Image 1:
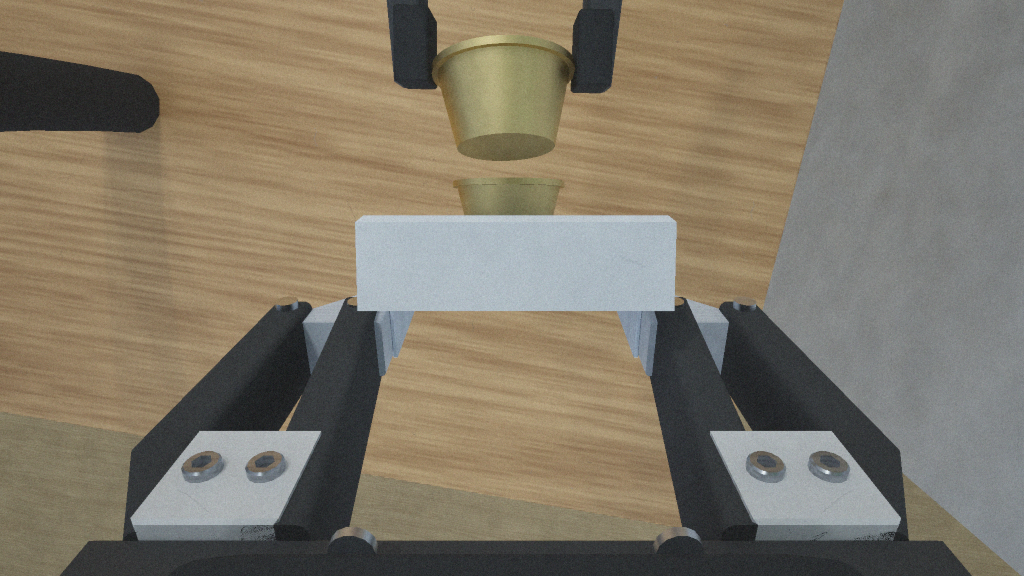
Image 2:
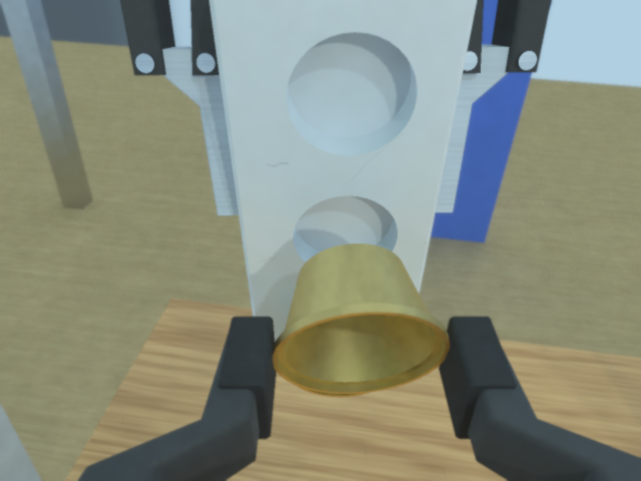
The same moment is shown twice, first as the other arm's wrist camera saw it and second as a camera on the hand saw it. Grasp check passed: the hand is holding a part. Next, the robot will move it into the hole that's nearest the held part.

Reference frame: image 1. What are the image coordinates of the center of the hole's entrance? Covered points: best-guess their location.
(507, 218)
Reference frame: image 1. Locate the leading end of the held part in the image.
(506, 148)
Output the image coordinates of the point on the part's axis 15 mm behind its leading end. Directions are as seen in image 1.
(504, 93)
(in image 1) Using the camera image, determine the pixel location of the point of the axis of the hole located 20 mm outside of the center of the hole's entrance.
(507, 145)
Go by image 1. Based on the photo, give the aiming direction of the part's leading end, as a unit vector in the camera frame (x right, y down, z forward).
[0.03, 1.00, -0.05]
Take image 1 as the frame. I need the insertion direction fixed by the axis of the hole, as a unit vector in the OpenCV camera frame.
[0.00, 1.00, 0.10]
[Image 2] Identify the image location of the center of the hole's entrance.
(345, 238)
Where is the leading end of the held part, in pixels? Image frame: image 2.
(351, 277)
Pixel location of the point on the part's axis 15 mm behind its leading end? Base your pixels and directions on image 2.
(357, 330)
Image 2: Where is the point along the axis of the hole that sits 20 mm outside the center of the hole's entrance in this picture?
(350, 290)
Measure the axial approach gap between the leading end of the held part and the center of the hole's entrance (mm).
19
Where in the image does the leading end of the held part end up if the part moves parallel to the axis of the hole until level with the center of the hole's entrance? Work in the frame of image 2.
(346, 227)
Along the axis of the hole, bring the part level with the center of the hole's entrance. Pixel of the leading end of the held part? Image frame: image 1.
(506, 218)
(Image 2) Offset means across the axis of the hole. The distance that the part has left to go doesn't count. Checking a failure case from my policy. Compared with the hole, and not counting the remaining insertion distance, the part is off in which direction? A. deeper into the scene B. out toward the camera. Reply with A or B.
B
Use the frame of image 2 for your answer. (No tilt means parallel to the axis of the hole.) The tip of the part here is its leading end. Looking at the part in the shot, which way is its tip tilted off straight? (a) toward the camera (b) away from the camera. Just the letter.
a
